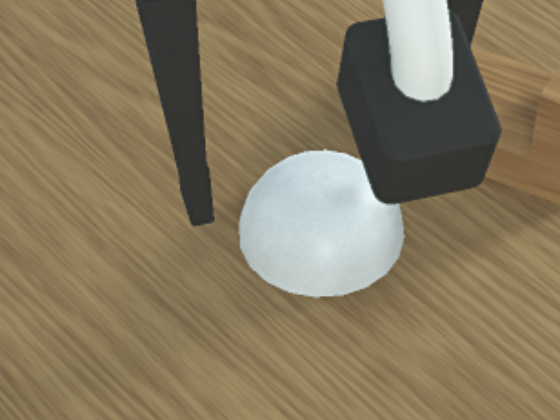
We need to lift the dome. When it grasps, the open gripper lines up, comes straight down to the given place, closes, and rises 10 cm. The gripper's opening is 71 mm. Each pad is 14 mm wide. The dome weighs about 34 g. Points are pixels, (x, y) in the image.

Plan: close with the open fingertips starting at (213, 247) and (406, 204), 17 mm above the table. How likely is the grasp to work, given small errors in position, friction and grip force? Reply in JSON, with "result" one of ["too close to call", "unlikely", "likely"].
{"result": "too close to call"}
